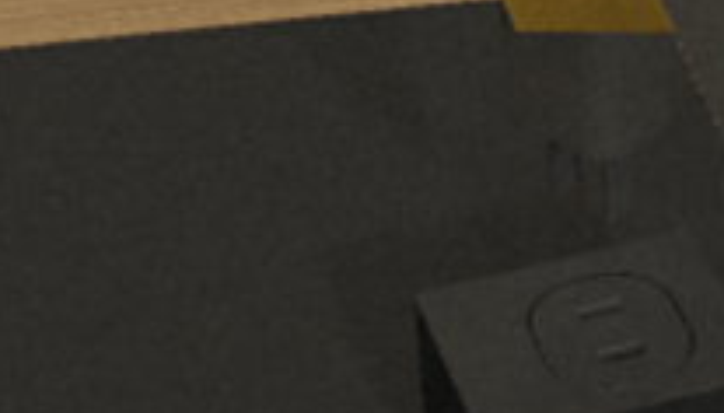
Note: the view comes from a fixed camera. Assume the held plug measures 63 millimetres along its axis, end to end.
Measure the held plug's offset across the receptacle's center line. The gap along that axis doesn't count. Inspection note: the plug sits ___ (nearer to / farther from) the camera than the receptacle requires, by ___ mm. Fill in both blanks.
Farther from, 5.6 mm

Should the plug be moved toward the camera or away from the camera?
toward the camera

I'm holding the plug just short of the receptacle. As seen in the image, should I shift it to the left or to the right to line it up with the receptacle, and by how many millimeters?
To the right, 1.8 mm

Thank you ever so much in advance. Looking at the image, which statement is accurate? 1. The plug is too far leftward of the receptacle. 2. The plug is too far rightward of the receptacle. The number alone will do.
1

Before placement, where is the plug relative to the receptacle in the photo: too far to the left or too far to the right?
It's too far to the left.

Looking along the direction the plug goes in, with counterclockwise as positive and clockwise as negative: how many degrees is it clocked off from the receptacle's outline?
28.4°

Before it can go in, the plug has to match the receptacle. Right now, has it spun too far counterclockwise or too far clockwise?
counterclockwise
